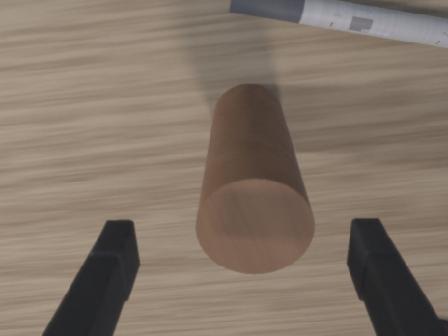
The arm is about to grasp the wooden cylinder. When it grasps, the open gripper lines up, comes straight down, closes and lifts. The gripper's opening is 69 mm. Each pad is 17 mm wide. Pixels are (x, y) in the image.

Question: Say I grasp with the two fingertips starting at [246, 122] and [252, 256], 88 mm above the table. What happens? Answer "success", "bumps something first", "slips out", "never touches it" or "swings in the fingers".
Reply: success
